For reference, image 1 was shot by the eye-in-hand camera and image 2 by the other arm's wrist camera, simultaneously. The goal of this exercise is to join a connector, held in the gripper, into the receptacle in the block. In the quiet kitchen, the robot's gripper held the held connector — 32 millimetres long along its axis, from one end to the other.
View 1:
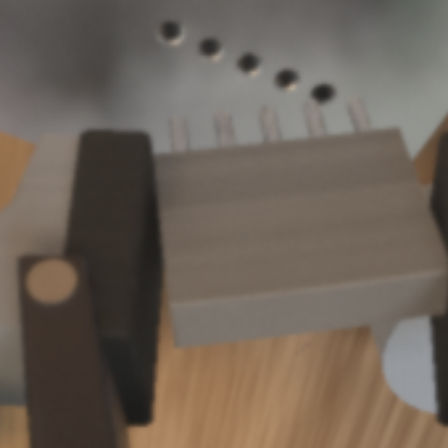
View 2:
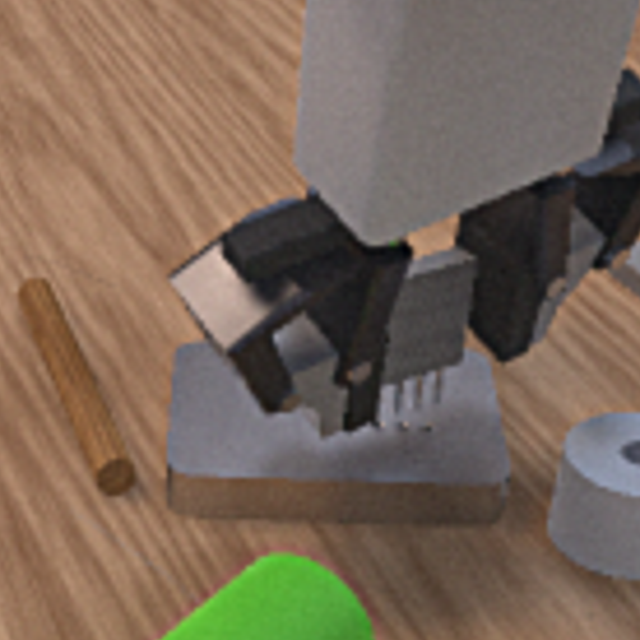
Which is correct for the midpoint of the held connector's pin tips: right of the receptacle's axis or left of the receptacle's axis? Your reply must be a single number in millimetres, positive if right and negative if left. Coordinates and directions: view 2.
3.4
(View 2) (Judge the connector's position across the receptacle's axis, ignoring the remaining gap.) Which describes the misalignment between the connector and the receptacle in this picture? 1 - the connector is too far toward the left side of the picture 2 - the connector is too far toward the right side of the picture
2
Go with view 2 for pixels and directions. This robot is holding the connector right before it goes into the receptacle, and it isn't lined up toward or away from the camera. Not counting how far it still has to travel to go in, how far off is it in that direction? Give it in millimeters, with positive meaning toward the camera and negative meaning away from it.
+2.1 mm
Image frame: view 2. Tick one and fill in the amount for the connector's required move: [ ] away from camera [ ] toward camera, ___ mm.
Away from camera, 2.1 mm
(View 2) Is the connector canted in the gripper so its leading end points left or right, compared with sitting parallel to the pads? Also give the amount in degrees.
9 degrees left
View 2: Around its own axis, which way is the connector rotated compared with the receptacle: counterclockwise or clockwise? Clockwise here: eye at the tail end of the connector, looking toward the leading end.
Counterclockwise
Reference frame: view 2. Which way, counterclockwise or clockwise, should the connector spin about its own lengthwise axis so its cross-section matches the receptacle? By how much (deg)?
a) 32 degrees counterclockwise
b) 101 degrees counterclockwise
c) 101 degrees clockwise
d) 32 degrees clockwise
d
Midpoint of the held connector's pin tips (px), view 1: x=266, y=112
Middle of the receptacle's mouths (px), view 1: x=248, y=64
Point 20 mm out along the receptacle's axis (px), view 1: x=272, y=176
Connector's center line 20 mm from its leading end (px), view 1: x=293, y=228
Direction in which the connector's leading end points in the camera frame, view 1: [-0.15, -0.47, 0.87]
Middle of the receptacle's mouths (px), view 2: x=376, y=424
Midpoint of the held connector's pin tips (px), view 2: x=395, y=413
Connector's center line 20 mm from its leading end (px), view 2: x=405, y=324
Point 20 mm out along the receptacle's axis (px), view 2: x=386, y=337
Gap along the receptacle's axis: 4.3 mm
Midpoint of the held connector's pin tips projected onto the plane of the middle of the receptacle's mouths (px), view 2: x=392, y=431
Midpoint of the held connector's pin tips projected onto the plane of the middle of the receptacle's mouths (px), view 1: x=261, y=89
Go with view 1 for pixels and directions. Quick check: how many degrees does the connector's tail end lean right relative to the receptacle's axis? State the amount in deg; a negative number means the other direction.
0
